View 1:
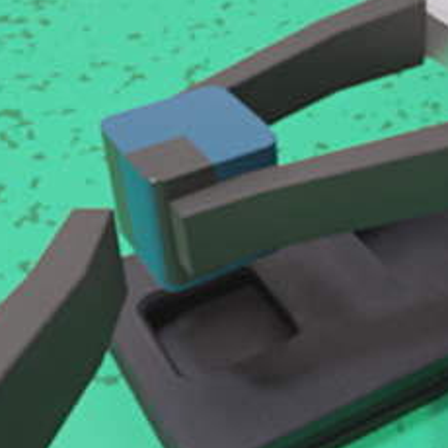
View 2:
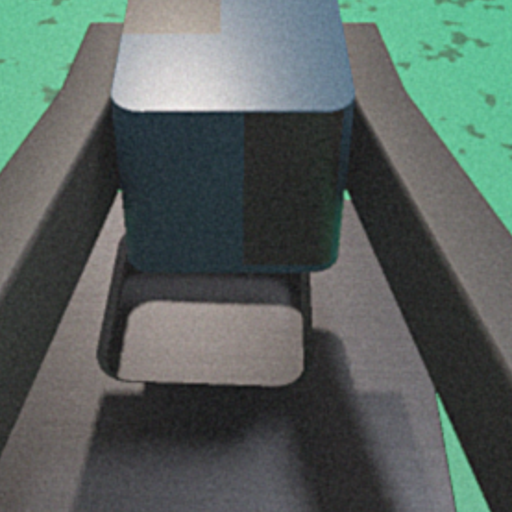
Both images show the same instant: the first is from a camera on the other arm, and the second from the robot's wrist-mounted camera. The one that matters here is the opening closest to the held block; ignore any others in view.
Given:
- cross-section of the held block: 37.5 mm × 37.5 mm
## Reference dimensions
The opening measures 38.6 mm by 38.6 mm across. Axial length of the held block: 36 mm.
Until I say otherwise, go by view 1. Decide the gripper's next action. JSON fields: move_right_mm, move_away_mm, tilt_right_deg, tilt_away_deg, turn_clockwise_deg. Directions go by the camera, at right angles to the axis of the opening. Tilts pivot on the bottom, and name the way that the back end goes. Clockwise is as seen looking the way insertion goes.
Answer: {"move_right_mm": 2.0, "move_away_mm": -4.4, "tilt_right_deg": -2, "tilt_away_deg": -1, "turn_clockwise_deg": 2}

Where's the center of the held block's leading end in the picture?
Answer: (200, 236)

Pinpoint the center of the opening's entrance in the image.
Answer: (219, 314)

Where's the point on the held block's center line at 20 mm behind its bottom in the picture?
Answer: (193, 179)

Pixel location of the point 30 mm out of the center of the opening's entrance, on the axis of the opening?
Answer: (207, 238)

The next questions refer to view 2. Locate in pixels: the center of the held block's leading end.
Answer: (232, 196)

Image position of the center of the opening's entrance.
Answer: (209, 296)

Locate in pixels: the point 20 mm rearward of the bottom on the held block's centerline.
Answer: (232, 114)

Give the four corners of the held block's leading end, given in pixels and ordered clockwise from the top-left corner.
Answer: (142, 131), (323, 131), (341, 273), (124, 273)

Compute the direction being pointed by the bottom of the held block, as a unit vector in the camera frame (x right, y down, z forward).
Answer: [0.00, 0.82, 0.57]

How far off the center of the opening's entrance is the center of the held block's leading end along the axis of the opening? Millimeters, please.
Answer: 27.6 mm

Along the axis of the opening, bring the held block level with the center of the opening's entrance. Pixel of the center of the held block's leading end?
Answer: (232, 295)

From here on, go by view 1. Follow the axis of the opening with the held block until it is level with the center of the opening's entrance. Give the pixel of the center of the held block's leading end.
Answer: (211, 306)
